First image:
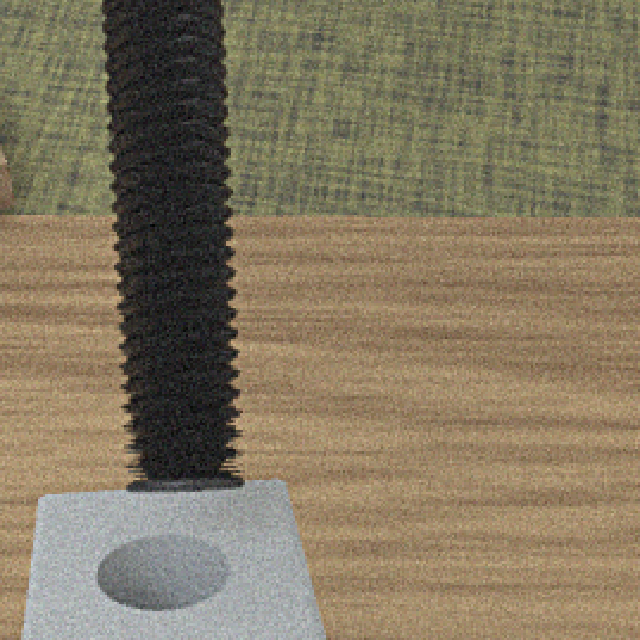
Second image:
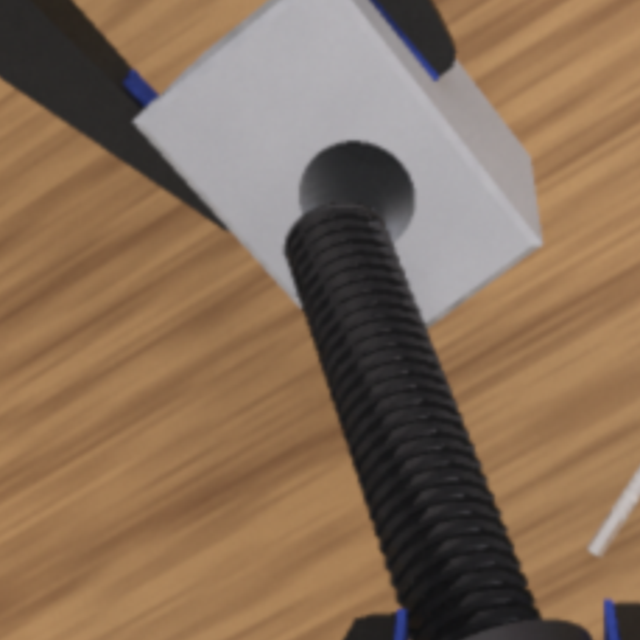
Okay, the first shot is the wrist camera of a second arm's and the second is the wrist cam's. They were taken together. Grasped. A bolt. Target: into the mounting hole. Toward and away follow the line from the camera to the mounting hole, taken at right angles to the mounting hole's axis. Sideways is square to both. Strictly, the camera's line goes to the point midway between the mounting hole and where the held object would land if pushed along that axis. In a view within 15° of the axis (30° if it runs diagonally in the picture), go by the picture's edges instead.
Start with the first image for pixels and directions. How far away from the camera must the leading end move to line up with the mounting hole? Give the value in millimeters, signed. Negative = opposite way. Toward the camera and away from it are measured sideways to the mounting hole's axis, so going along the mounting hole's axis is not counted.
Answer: -0.6

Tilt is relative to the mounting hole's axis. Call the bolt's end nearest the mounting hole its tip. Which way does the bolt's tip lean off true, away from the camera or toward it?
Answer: Toward

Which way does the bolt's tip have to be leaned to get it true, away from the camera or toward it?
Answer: Away

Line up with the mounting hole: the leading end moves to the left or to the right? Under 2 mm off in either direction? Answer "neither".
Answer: Left
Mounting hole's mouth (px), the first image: [163, 570]
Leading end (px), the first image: [185, 490]
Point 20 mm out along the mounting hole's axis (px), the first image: [150, 388]
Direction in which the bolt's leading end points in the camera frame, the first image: [0.05, 1.00, 0.01]
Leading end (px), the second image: [335, 238]
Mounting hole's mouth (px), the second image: [357, 198]
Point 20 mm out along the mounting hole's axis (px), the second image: [341, 253]
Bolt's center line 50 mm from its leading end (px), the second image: [471, 618]
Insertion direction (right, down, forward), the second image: [-0.07, -0.43, 0.90]
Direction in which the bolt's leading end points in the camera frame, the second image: [-0.35, -0.75, 0.56]
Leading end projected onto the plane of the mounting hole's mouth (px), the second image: [342, 215]
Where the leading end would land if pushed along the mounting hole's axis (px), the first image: [190, 565]
